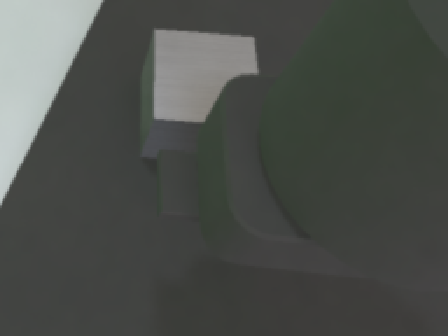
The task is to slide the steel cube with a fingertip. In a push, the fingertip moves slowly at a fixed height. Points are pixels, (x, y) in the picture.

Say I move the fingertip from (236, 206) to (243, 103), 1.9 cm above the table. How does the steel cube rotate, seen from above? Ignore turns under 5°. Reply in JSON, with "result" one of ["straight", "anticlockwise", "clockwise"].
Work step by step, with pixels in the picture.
In the picture, it goes mostly up.
The center of mass is at (195, 99).
The push's line passes right of the center of mass.
Pushing up, right of the center of mass, turns it counterclockwise.
Answer: {"result": "anticlockwise"}
